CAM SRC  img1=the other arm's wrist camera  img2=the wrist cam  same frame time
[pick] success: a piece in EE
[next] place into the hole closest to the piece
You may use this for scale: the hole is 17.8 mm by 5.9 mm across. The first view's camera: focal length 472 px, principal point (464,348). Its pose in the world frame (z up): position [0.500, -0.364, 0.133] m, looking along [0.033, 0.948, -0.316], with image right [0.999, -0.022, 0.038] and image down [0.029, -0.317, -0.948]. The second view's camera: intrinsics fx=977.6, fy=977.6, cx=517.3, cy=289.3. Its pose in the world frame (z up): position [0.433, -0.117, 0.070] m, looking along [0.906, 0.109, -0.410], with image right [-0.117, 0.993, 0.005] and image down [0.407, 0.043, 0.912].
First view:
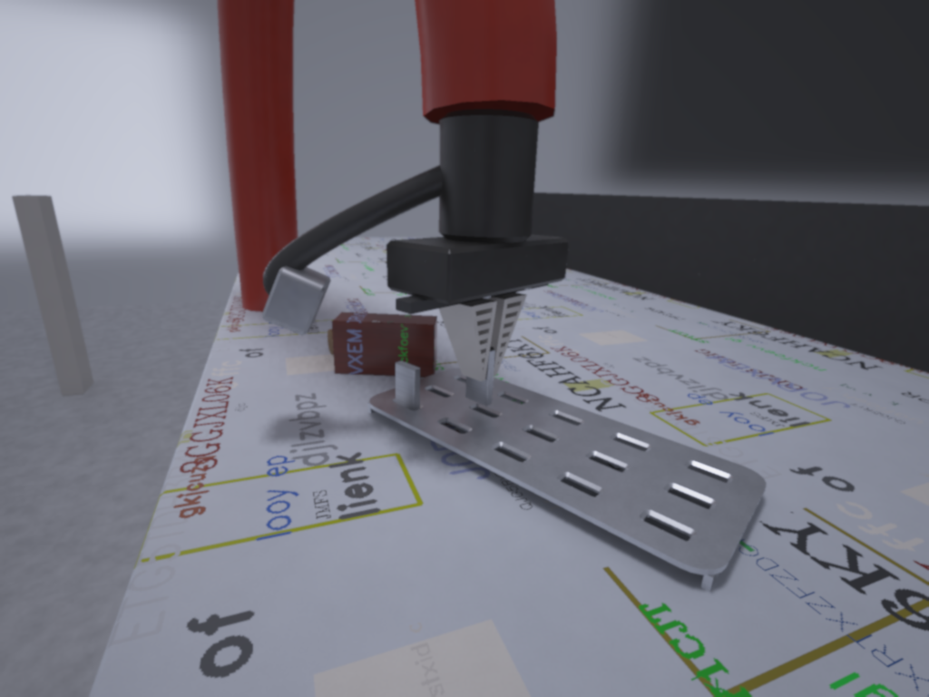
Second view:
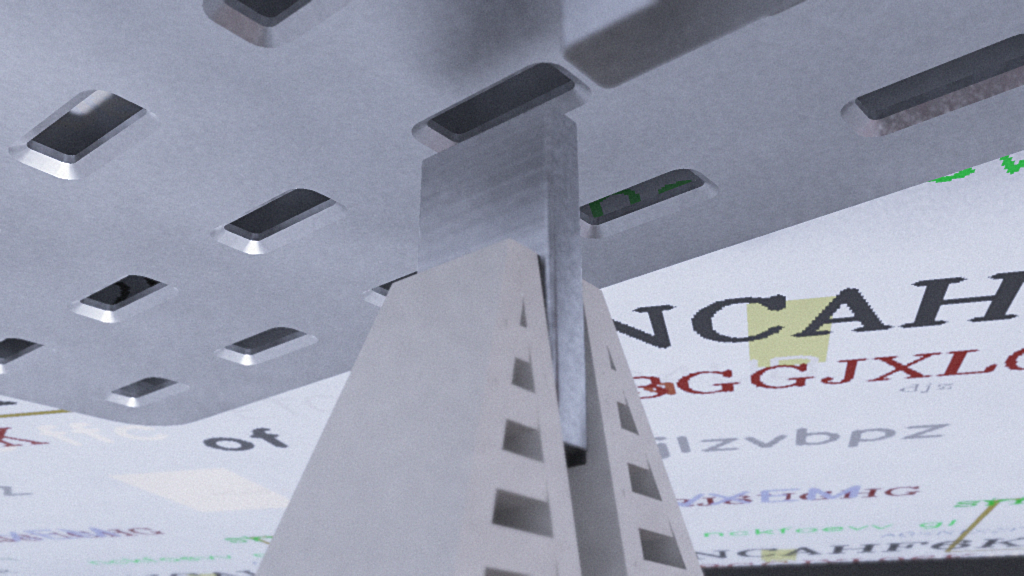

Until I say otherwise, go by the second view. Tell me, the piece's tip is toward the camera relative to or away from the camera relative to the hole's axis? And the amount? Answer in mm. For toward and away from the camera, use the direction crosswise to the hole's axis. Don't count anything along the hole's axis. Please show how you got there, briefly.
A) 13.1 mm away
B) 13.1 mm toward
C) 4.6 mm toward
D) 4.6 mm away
The second view: tip at (496,143), hole at (498,114)
The first view: tip at (478,400), hole at (485,410)
Let g be the gap along the axis, d the offset away from the second view's camera, and s the offset to the right in the second view
s ≈ -0.2 mm
In the second view it looks 2.9 mm out along the axis: 0.83 g + 0.56 d = 2.9
In the first view it looks -4.5 mm across the axis (right is positive): 0.98 d - 0.18 s = -4.5
Solving: g = 6.6 mm, d = -4.6 mm
So: C

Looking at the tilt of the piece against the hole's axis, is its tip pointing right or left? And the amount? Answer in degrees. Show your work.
Tip at (496,143)
10 mm back along its center line: (496,229)
If it were straight, that would be at (496,229)
The difference has a component of 0.0 px left
At about 10.15 px/mm, that's 0.0 / 10.15 = 0.0 mm
Its tail end leans asin(0.0 / 10) = 0° that way
So: 0°

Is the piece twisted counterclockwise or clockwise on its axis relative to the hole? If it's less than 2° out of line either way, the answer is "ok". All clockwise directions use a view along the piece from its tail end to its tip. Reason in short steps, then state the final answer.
Across its tip, its midline runs from (435,170) to (564,113)
Matched to the hole, that would run from (436,171) to (563,112)
So it's rolled about 1° clockwise
So: ok
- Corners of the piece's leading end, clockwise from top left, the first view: (464,397), (470,394), (492,403), (486,406)
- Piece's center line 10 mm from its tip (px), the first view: (479,384)
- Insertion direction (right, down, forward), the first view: [-0.04, 0.95, 0.32]
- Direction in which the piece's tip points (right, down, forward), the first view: [-0.04, 0.95, 0.32]
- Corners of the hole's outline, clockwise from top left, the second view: (422,132), (545,69), (579,95), (457,153)
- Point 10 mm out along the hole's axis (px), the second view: (498,193)
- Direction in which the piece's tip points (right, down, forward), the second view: [0.00, -0.91, 0.41]
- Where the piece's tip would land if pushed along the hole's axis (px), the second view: (497,89)
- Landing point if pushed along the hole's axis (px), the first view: (477,410)

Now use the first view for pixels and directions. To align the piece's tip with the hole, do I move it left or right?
Right

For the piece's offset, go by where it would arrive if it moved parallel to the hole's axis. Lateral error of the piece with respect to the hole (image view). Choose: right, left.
Left
